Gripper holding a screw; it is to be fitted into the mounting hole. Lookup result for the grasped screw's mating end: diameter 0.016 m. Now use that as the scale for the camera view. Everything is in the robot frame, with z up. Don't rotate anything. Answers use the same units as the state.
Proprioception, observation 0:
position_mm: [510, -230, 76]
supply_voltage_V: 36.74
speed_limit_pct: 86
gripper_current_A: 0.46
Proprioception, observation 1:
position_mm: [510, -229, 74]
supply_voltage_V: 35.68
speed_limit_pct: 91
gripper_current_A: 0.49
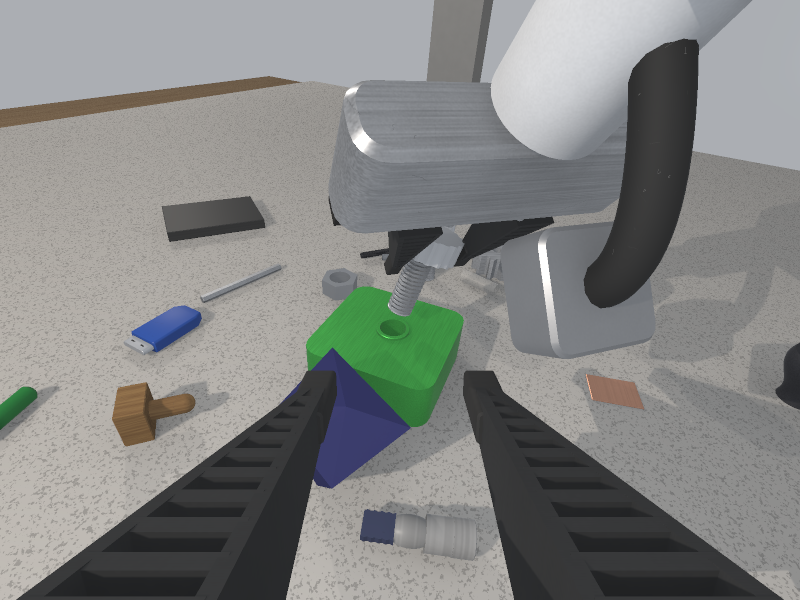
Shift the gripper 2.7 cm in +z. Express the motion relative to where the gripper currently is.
[0, 0, 27]
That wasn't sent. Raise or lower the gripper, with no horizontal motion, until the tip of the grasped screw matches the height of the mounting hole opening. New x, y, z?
[510, -229, 63]
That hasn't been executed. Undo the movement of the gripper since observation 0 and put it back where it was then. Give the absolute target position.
[510, -230, 76]
